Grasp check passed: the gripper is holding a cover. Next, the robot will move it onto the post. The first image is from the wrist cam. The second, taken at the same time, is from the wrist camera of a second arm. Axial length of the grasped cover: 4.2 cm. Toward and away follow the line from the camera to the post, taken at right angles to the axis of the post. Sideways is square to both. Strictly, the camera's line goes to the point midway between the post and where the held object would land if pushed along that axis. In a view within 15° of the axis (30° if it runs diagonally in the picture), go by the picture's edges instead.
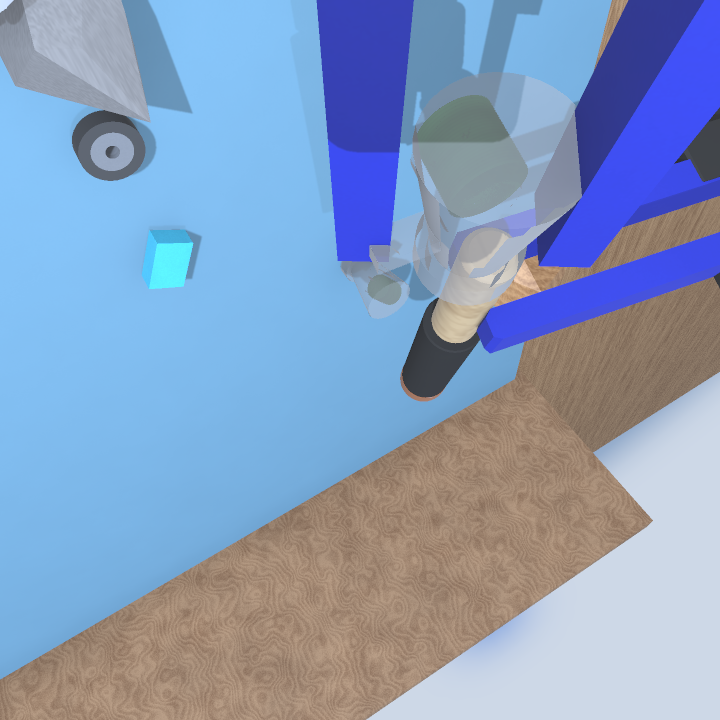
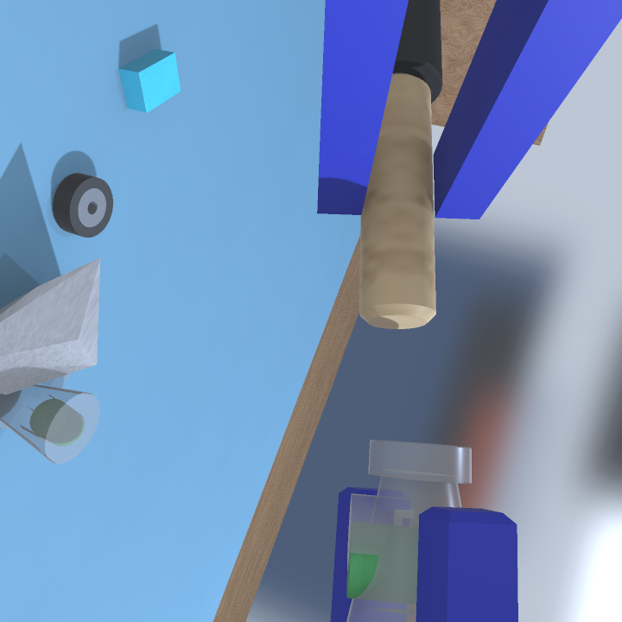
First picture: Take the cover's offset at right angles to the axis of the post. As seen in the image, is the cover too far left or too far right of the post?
Too far left

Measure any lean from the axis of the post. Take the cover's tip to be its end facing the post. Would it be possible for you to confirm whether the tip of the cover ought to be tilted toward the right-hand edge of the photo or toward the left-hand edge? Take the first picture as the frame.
It ought to be tilted toward the left-hand edge.

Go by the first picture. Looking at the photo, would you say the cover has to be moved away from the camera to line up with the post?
Yes

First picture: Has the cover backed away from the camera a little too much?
No
